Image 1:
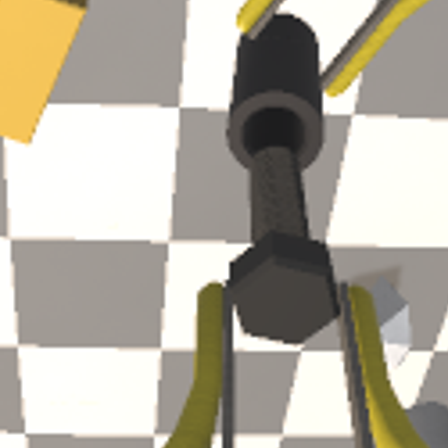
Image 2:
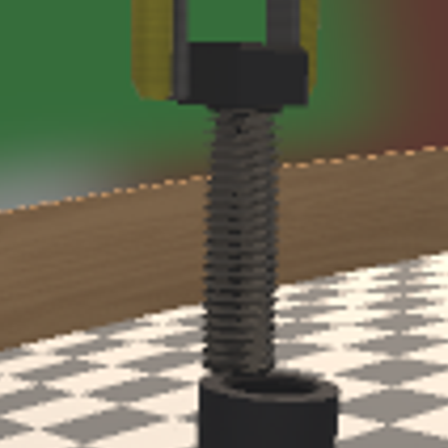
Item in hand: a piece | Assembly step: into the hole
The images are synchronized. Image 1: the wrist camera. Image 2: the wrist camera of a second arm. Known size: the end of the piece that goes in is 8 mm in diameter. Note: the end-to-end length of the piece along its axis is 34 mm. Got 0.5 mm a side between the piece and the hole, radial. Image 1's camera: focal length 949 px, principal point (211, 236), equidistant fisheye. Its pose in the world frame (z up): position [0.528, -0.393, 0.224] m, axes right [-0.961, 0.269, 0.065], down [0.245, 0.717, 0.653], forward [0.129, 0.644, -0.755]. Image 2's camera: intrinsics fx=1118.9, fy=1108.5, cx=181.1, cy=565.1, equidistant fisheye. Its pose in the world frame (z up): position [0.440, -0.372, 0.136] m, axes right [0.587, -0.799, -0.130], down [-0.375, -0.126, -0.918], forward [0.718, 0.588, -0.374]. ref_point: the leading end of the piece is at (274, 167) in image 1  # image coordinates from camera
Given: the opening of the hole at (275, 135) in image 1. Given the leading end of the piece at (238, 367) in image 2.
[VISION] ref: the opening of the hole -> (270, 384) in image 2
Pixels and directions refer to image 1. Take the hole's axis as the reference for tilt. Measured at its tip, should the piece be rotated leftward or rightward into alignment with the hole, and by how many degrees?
Rightward, 3°
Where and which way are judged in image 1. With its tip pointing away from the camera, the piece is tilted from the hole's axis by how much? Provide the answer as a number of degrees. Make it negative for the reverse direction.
1
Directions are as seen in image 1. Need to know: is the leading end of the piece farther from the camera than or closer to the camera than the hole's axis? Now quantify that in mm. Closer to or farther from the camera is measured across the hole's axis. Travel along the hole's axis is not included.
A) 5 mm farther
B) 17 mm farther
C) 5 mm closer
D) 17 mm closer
A
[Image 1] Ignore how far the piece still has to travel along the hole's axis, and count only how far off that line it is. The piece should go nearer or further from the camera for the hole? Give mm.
Nearer, 5 mm.
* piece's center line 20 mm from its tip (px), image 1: (281, 241)
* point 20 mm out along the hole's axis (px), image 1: (272, 209)
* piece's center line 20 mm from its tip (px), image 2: (242, 178)
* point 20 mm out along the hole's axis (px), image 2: (282, 190)
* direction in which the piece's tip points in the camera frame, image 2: [-0.01, 0.91, 0.42]
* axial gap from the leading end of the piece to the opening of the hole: 1 mm
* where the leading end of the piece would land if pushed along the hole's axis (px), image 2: (237, 374)
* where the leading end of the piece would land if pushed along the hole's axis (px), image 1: (274, 164)
